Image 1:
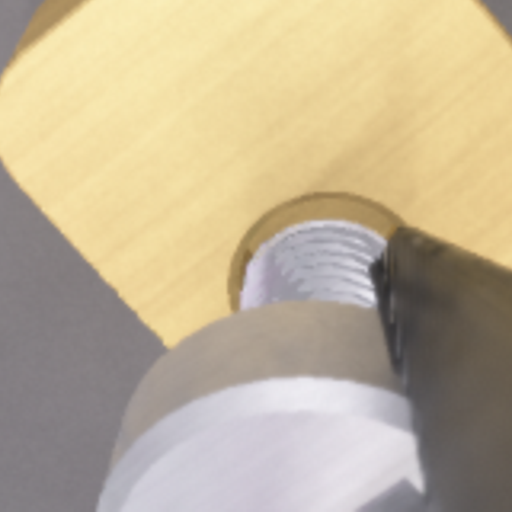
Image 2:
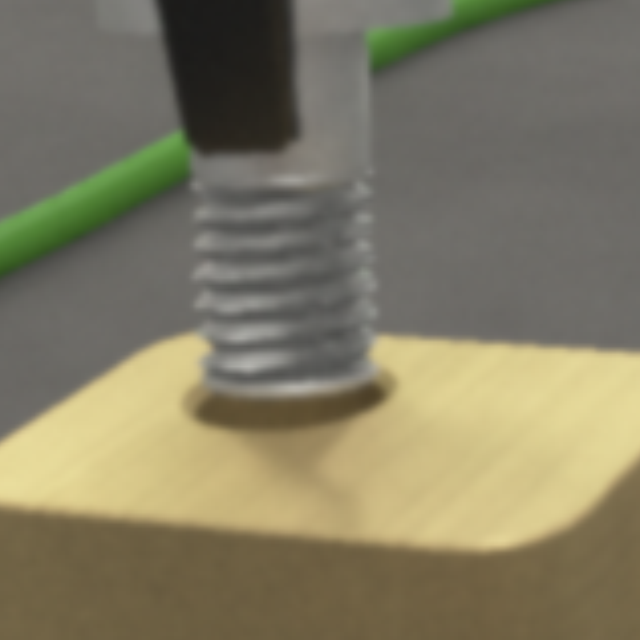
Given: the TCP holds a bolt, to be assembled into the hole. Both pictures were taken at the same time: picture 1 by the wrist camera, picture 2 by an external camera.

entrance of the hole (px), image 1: [328, 285]
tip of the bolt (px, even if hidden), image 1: [328, 289]
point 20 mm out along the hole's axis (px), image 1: [342, 370]
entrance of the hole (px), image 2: [289, 392]
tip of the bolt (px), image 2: [289, 381]
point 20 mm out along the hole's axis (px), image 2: [270, 174]
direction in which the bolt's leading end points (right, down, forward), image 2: [0.02, 0.99, 0.12]
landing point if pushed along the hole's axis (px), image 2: [290, 392]
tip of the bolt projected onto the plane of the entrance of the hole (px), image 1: [327, 285]
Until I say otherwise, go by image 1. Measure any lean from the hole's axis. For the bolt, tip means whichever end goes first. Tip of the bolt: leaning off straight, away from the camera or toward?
Toward
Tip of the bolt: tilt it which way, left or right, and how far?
6° to the left
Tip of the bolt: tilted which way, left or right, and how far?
6° to the right
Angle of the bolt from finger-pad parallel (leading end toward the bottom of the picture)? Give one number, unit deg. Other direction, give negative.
-7
